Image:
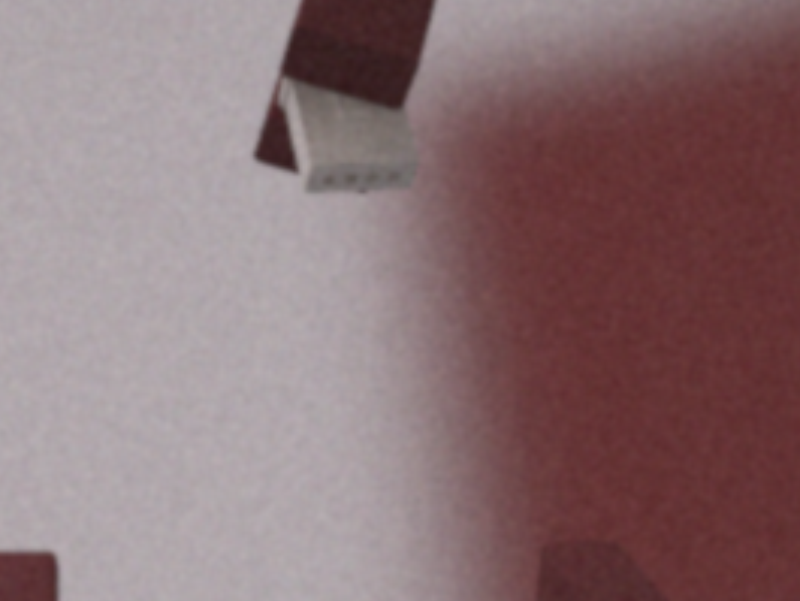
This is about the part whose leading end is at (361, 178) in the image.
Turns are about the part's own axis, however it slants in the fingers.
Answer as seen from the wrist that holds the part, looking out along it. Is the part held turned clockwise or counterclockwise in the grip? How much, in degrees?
clockwise, 4°
